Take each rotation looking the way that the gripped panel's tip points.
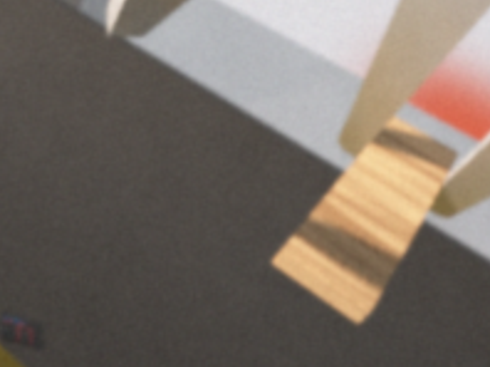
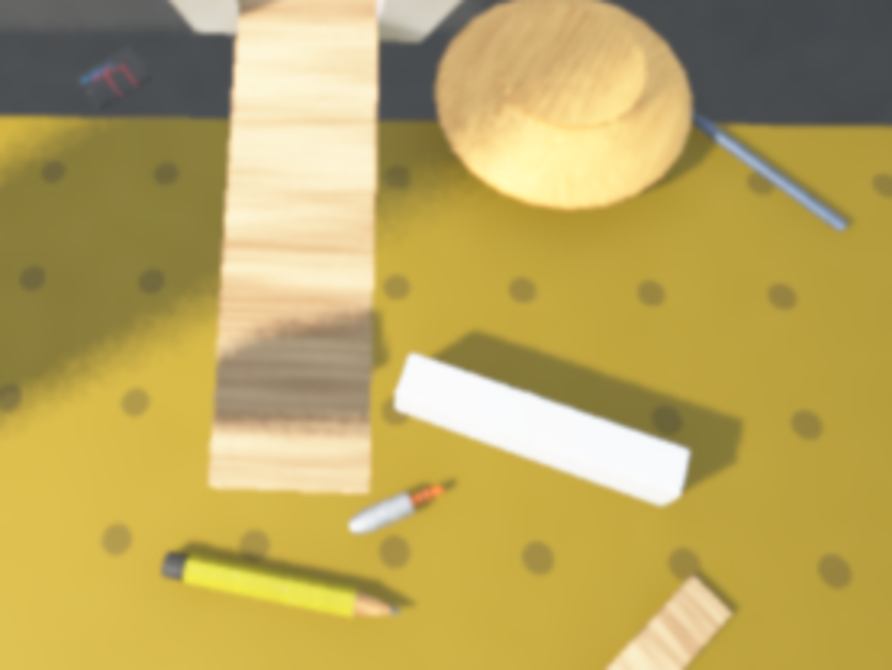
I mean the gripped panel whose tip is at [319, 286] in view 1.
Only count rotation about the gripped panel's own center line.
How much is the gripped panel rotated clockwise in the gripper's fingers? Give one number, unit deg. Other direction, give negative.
4.5
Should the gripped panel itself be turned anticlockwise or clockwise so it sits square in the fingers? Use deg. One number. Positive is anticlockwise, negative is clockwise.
4.5
